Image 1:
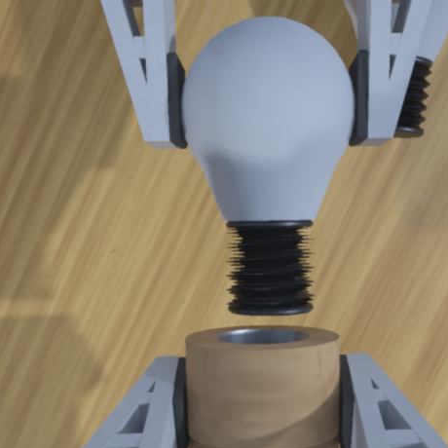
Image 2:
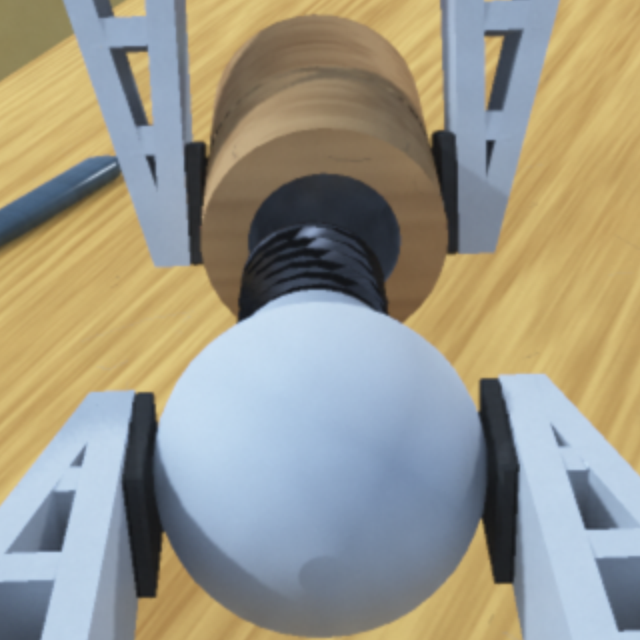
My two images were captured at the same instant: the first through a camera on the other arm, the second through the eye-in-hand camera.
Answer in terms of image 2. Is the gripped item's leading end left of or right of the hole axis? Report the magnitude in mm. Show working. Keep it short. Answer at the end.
Leading end at (311, 283), hole at (324, 243)
Gap along the axis ≈ 4.4 mm
Pushed straight in, it lands at (311, 265)
Its miss has a component of 14.5 px left
Scale that way ≈ 8.5 px/mm
Offset = 14.5 / 8.5 = 1.7 mm
Answer: Left, 1.7 mm
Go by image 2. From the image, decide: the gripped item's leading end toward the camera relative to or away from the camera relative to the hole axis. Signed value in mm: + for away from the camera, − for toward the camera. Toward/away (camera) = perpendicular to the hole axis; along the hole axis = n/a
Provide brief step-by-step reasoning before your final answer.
Image 2: leading end at (311, 283), hole at (324, 243)
Image 1: leading end at (270, 310), hole at (262, 336)
Let g be the gap along the axis, d the offset away from image 2's camera, and s the offset to the right in image 2
s ≈ -1.7 mm
In image 2 it looks 4.4 mm out along the axis: 0.46 g + 0.89 d + 0.01 s = 4.4
In image 1 it looks 4.8 mm out along the axis: 0.99 g + 0.16 d = 4.8
Solving: g = 4.4 mm, d = 2.7 mm
Answer: 2.7
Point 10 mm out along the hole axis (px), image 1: (261, 283)
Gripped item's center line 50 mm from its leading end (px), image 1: (266, 32)
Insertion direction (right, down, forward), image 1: [0.01, 0.98, 0.18]
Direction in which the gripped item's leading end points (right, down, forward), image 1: [0.02, 0.98, 0.18]
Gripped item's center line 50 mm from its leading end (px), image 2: (324, 561)
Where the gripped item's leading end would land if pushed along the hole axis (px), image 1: (271, 333)
